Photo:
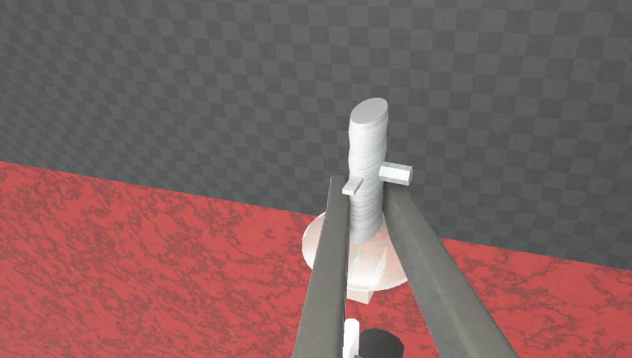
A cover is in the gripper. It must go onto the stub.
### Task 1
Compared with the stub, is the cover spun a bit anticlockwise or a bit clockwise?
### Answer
clockwise
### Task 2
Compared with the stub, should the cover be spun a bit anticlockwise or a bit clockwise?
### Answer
anticlockwise
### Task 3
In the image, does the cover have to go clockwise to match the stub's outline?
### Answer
No.
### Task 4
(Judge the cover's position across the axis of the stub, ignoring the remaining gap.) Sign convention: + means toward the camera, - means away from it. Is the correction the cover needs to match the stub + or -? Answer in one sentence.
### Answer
The correction is +.
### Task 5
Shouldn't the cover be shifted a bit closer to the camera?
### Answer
Yes
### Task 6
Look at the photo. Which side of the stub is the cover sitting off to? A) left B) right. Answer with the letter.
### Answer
B
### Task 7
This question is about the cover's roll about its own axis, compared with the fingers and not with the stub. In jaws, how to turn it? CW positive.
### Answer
-25°
